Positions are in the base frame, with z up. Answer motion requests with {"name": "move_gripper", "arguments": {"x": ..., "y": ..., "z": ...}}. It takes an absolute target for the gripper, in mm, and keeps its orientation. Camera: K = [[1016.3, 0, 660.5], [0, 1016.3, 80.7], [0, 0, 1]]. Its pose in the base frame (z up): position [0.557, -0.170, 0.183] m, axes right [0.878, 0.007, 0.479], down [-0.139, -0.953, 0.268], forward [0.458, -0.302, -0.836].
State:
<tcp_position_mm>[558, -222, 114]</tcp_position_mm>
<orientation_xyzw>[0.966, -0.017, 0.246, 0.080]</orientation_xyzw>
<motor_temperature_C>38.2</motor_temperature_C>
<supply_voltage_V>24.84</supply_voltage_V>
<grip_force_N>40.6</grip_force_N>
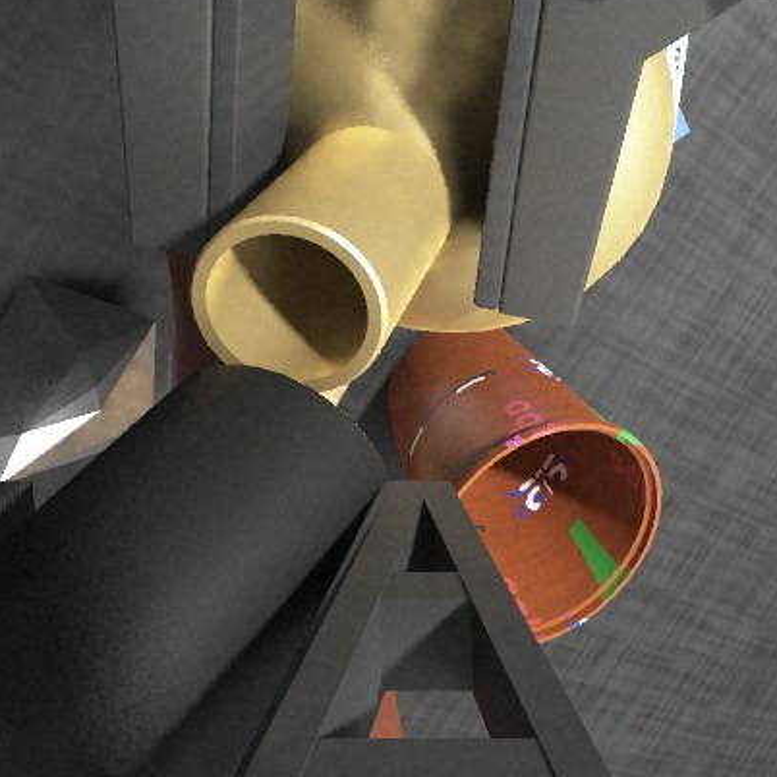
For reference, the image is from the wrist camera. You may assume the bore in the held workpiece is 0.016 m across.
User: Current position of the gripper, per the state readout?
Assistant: [558, -222, 114]
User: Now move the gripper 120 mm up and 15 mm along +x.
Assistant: {"name": "move_gripper", "arguments": {"x": 573, "y": -222, "z": 234}}
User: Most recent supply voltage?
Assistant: 24.84 V
